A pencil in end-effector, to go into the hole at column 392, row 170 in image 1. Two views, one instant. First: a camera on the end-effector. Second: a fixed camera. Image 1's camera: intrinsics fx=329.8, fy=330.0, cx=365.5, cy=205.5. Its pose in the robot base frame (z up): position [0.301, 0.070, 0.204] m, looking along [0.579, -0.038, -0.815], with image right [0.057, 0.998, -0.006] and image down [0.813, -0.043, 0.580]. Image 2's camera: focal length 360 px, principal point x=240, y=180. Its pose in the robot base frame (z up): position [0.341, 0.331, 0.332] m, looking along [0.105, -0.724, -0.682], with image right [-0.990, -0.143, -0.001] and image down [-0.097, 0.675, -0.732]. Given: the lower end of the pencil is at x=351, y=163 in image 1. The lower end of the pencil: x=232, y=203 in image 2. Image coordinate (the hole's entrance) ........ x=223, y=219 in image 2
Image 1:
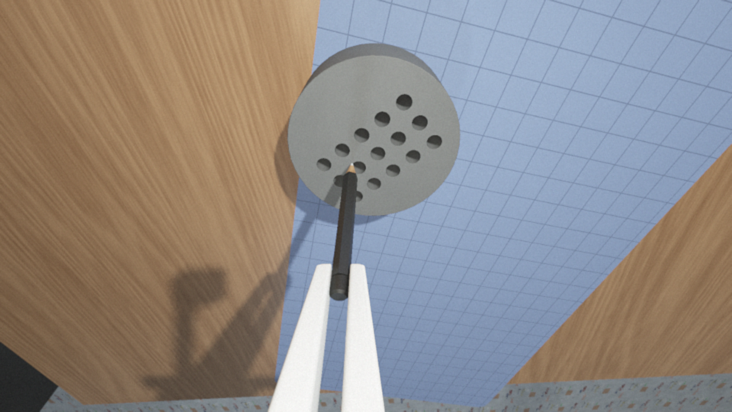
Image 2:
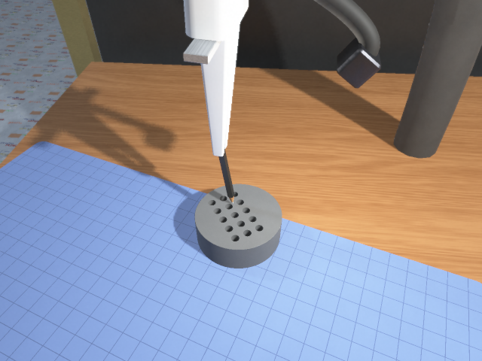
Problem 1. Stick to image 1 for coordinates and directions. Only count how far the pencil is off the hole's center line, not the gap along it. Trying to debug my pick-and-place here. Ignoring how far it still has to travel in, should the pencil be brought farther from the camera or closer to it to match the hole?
Farther

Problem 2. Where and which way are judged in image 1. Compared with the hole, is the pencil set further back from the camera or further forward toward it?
Further forward

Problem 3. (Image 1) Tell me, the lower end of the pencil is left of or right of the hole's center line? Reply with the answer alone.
Left

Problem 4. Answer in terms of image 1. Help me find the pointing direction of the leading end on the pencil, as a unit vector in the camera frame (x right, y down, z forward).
[0.03, -0.70, 0.72]

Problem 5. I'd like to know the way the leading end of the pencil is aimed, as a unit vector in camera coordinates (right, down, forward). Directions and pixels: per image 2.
[0.14, 0.76, 0.64]

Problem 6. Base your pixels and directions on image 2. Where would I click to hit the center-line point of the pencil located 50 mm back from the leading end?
x=225, y=169

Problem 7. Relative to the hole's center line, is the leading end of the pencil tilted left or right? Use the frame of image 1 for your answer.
Right

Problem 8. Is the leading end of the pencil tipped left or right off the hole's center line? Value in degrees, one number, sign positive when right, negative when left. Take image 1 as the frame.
2

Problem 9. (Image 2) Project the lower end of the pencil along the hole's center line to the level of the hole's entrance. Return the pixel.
x=232, y=204

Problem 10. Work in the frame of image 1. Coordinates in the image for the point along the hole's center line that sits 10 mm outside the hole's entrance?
x=394, y=179

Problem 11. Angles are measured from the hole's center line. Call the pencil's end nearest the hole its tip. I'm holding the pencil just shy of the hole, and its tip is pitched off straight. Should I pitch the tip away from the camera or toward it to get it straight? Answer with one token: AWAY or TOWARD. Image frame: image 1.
AWAY

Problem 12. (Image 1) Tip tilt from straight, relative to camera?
9° toward the camera.

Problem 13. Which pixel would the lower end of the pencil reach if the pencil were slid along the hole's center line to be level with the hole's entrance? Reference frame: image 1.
x=352, y=162

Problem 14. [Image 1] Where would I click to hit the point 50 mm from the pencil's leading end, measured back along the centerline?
x=345, y=228
